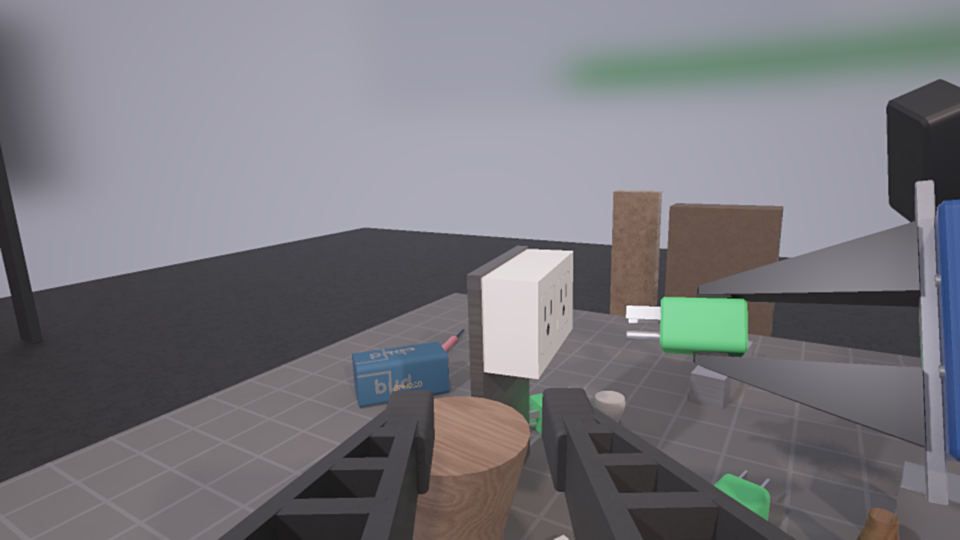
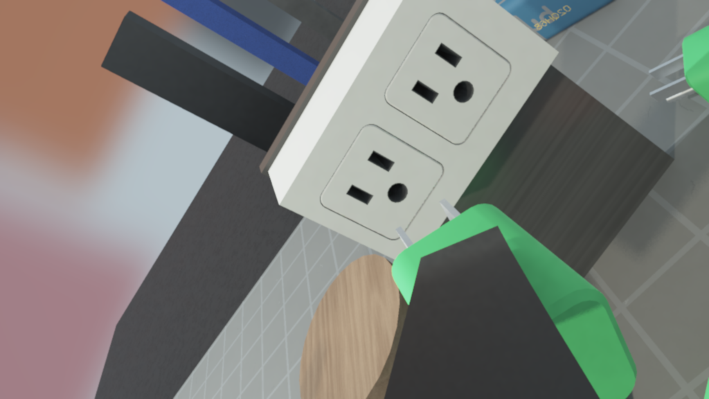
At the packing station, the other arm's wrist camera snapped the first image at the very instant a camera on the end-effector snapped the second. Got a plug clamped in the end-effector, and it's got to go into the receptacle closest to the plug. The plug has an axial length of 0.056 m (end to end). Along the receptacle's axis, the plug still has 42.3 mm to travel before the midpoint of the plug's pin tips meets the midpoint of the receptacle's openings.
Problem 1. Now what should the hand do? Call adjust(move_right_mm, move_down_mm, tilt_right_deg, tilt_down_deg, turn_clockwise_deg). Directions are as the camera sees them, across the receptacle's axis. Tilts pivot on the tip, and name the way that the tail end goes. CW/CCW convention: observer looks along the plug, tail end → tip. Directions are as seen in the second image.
adjust(-0.3, 1.8, 2, 2, -27)
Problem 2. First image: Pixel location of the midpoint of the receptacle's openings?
(548, 319)
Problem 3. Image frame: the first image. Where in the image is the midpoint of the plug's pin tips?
(627, 324)
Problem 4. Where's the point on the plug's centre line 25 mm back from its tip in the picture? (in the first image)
(677, 326)
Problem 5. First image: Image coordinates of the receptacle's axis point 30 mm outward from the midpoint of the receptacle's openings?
(603, 324)
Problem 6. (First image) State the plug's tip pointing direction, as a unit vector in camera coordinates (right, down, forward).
[-0.93, -0.01, 0.36]
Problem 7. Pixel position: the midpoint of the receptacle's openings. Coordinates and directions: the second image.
(383, 185)
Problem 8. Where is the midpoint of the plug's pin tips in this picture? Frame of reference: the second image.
(433, 238)
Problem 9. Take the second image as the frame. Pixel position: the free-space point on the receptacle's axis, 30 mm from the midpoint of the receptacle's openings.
(415, 224)
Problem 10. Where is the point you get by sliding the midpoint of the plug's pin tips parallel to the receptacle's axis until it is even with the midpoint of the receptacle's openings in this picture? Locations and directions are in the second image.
(384, 179)
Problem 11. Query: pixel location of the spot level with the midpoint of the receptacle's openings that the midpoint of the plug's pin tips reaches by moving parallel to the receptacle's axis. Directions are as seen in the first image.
(548, 317)
